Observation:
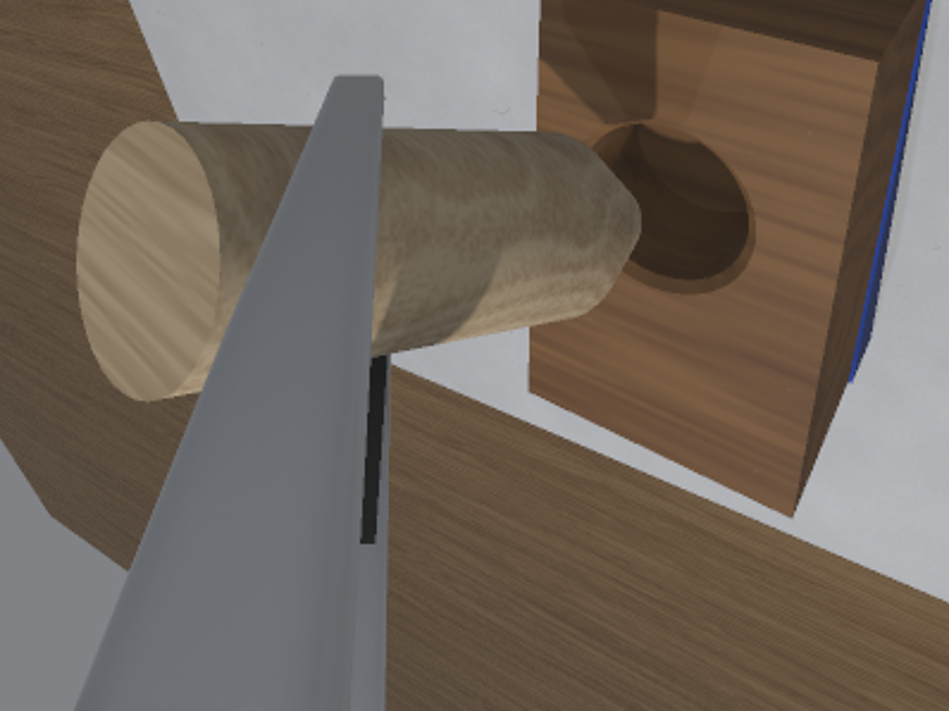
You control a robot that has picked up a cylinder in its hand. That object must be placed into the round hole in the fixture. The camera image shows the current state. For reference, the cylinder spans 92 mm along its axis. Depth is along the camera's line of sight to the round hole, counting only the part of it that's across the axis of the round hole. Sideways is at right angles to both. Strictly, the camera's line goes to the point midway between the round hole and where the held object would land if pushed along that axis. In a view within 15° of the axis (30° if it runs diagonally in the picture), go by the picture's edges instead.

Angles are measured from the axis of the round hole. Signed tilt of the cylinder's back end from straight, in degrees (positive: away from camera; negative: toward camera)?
-16°
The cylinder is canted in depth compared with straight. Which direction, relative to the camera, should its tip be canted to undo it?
Toward the camera
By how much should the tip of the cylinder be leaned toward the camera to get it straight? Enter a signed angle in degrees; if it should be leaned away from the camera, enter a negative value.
16°
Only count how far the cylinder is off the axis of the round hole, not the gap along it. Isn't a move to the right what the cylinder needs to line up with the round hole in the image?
Yes
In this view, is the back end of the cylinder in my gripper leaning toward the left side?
Yes
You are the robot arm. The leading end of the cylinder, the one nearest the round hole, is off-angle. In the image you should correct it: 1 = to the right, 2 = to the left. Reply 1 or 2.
2
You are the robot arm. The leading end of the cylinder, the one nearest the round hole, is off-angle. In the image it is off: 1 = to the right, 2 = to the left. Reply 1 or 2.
1
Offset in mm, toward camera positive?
6.5 mm
